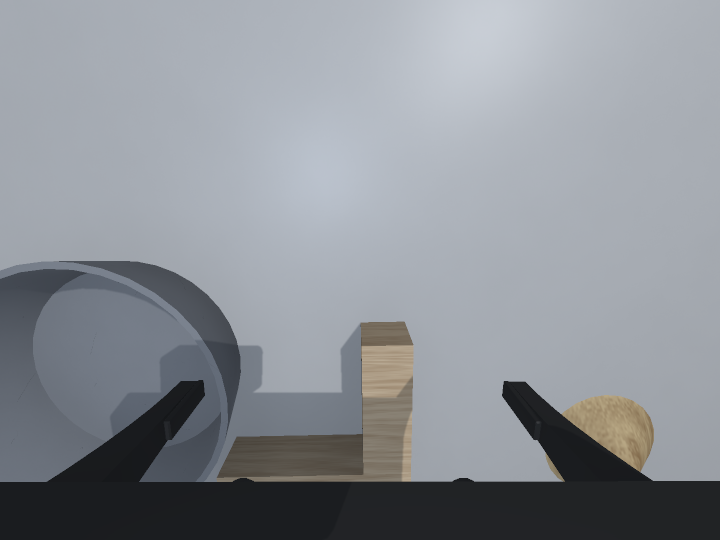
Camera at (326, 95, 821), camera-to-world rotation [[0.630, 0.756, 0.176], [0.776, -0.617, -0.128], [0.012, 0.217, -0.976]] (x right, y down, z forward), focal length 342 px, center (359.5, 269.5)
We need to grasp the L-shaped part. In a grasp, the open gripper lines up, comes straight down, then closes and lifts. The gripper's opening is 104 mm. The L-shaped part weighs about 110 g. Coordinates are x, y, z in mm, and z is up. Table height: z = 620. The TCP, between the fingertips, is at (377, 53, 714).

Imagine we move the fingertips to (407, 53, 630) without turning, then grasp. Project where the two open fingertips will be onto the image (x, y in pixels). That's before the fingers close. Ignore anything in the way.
(300, 344) and (472, 344)

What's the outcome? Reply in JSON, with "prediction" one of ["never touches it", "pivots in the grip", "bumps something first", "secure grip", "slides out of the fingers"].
{"prediction": "secure grip"}

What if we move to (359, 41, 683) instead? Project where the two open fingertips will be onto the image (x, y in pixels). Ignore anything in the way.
(185, 334) and (426, 335)

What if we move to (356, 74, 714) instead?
(203, 305) and (517, 307)
